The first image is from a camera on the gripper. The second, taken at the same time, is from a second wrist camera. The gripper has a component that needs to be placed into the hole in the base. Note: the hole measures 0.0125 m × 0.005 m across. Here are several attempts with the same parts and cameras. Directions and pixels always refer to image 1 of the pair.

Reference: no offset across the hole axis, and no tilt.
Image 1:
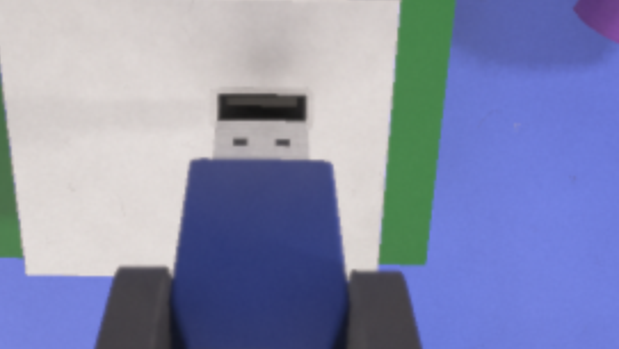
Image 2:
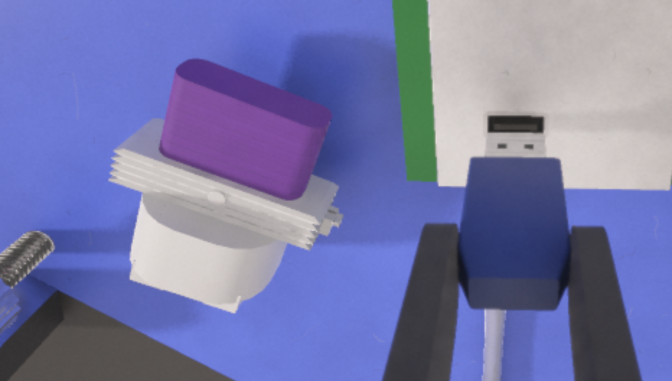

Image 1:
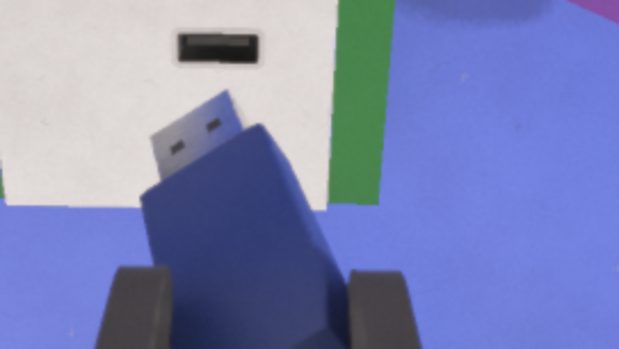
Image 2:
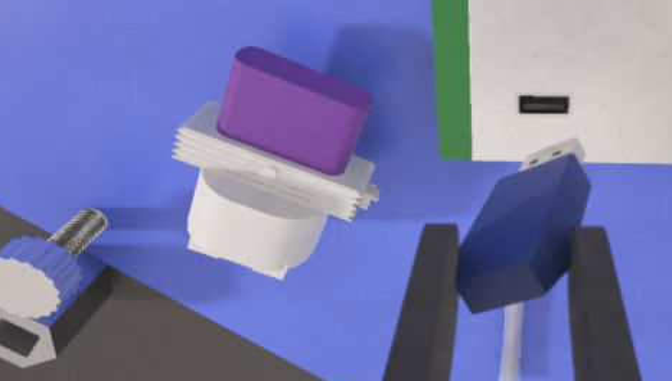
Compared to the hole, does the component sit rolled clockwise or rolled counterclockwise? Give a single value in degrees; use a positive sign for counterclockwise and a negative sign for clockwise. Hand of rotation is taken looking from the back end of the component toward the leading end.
30
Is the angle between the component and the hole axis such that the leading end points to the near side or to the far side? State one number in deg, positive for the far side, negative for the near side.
-2
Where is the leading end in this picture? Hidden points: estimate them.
[196, 123]
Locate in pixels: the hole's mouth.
[217, 48]
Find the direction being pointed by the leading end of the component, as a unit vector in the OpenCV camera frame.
[-0.23, -0.48, 0.85]

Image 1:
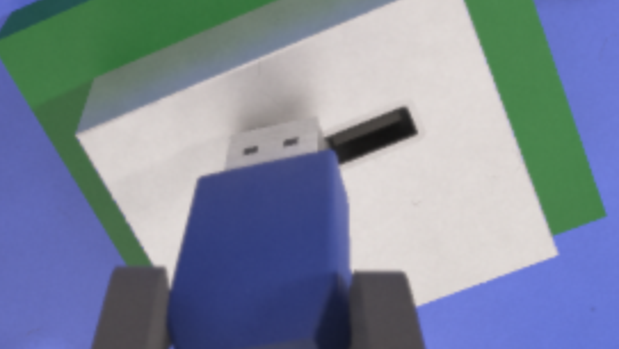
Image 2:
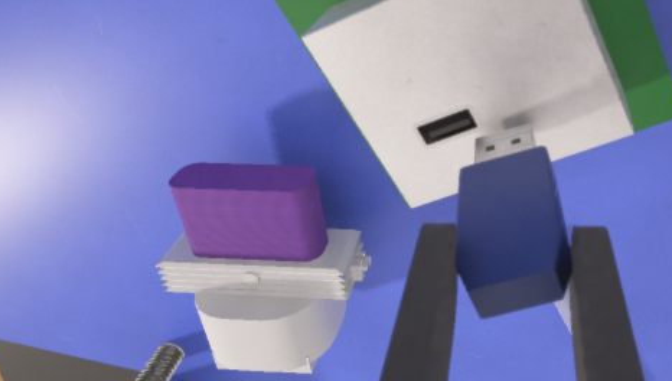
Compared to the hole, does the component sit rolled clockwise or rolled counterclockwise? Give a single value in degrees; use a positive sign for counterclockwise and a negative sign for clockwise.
-8
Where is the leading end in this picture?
[277, 139]
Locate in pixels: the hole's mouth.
[369, 136]
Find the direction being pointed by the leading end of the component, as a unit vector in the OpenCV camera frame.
[0.08, -0.41, 0.91]
